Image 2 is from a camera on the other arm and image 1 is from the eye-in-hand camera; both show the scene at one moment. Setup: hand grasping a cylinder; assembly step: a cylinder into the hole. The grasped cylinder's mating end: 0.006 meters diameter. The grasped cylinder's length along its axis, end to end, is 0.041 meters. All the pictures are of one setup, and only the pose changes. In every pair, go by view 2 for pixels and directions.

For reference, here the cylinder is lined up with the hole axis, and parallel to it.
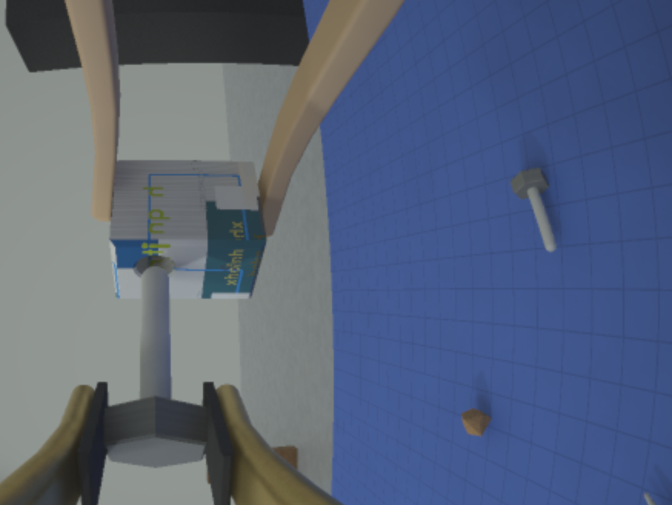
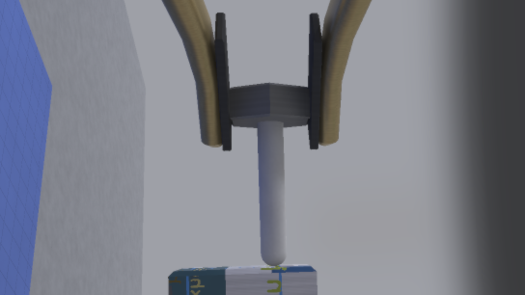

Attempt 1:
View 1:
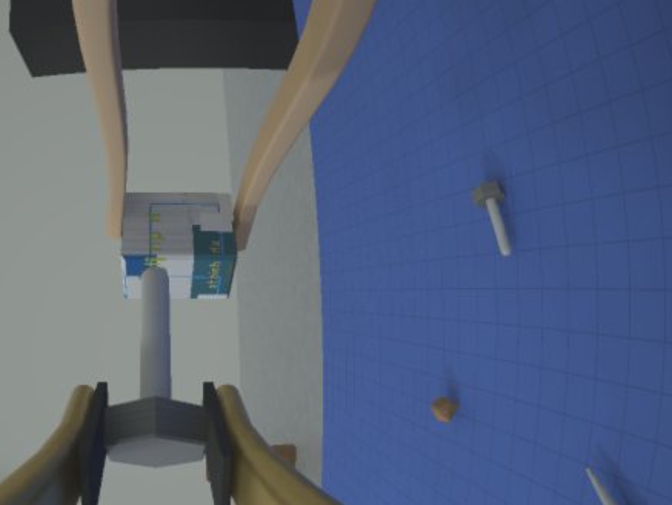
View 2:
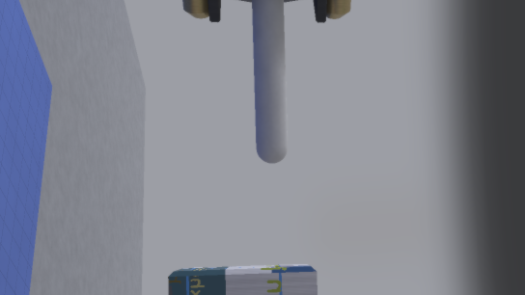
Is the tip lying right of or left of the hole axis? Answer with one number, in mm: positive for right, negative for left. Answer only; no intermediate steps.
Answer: 0
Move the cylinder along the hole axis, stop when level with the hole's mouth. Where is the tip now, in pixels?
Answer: (275, 272)

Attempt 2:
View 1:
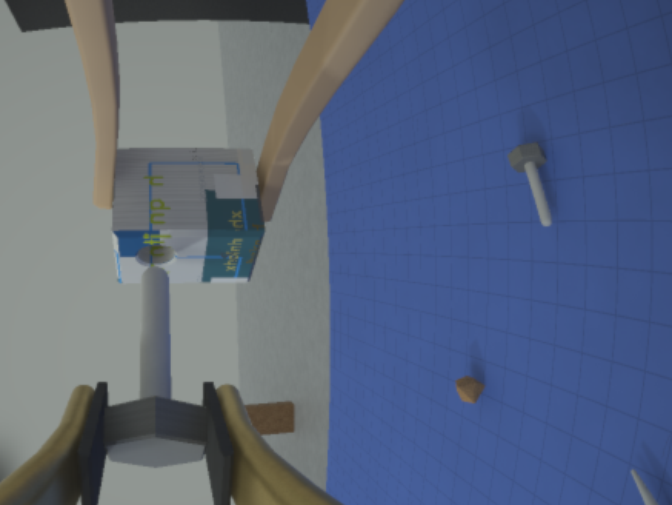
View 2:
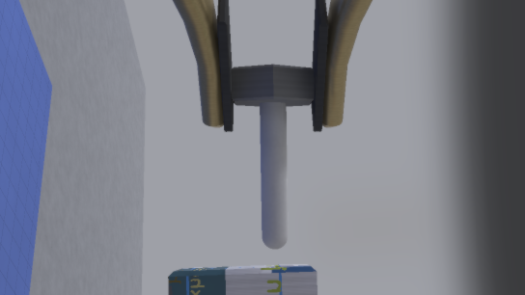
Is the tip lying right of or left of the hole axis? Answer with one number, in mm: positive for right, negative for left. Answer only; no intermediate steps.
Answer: 0
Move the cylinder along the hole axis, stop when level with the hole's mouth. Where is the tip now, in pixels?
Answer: (275, 266)

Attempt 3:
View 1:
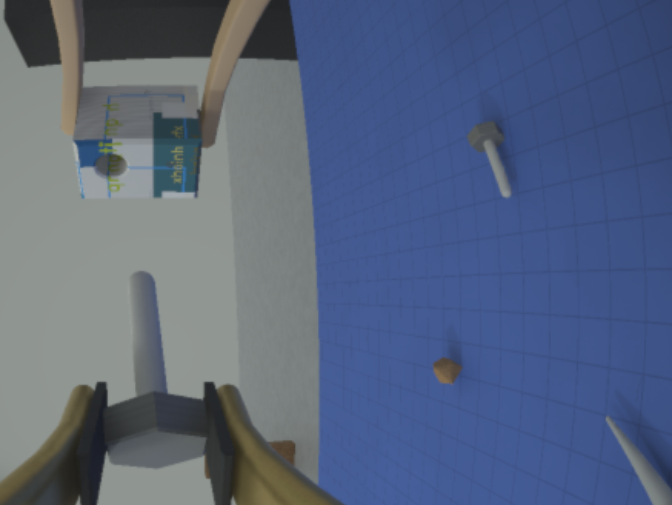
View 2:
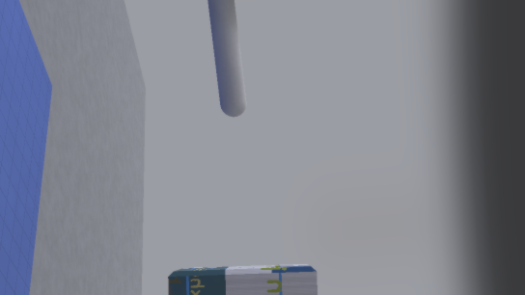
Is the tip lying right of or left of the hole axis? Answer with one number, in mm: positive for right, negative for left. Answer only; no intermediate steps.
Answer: -8
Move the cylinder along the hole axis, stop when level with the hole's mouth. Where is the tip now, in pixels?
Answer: (239, 267)

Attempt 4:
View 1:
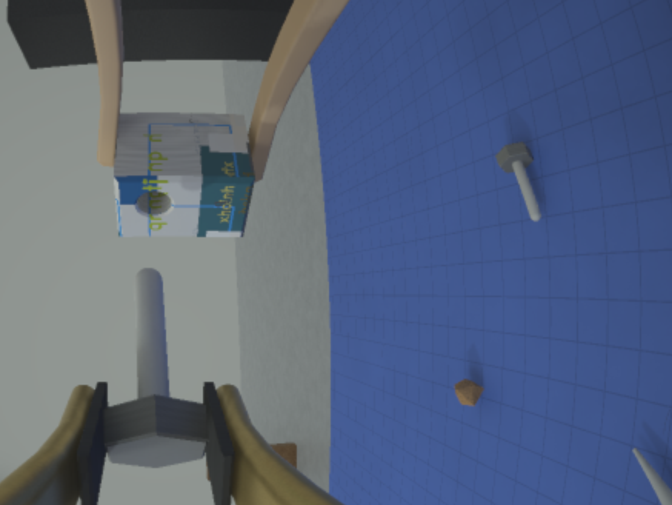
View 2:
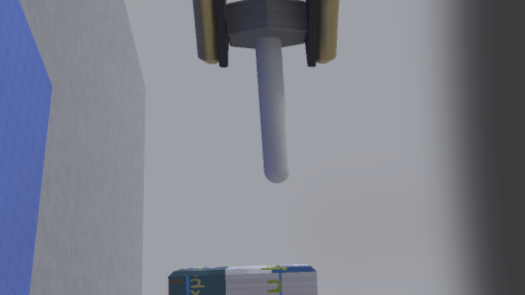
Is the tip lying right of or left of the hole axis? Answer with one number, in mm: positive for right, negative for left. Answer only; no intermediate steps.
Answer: 1
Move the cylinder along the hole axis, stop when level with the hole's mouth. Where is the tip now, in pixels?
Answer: (280, 266)
